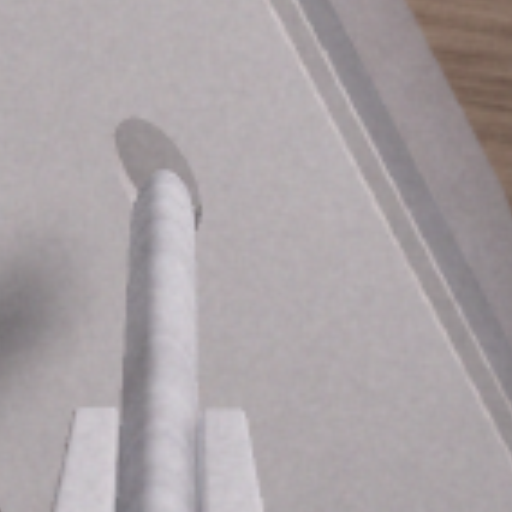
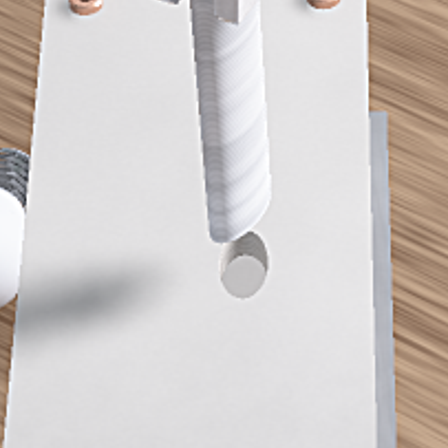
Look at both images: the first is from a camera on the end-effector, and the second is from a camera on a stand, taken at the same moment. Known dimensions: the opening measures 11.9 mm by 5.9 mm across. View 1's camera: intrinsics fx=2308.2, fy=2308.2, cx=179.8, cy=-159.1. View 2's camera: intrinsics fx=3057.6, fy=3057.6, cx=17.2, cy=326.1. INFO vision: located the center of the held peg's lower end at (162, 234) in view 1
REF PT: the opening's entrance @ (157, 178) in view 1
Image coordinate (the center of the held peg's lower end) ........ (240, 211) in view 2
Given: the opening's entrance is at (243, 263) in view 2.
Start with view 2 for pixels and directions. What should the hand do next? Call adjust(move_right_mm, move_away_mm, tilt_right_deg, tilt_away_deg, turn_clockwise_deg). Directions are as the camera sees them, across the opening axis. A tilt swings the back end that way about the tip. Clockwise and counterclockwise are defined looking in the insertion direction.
adjust(0.1, 1.3, 1, 2, -29)
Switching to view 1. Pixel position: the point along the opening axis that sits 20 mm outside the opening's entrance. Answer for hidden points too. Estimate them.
(153, 271)
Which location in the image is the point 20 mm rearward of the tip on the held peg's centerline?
(160, 349)
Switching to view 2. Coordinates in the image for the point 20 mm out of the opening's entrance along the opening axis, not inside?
(237, 138)
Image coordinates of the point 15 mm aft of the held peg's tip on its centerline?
(233, 118)
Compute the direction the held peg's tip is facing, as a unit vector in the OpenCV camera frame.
[0.10, 0.68, 0.73]
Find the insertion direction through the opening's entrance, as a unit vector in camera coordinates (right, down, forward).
[0.09, 0.71, 0.70]
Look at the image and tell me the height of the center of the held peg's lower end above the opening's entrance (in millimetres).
10 mm
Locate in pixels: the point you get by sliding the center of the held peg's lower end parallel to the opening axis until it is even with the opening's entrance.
(243, 271)
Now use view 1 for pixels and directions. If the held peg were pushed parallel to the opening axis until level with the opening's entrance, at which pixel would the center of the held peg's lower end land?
(163, 191)
